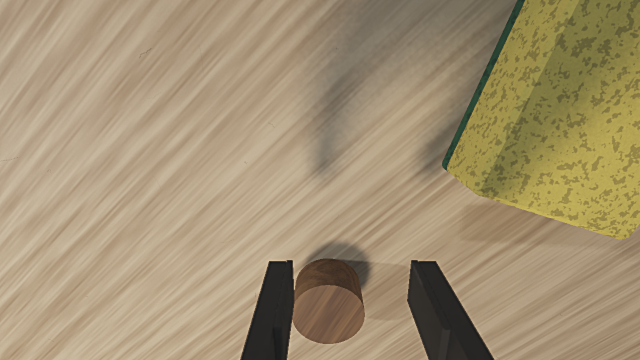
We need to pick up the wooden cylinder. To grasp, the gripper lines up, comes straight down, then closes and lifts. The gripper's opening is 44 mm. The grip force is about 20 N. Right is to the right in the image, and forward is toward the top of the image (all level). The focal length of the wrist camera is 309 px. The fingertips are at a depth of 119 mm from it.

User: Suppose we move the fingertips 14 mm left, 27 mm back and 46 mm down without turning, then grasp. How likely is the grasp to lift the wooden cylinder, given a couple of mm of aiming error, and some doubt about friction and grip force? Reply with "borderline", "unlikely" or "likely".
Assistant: unlikely
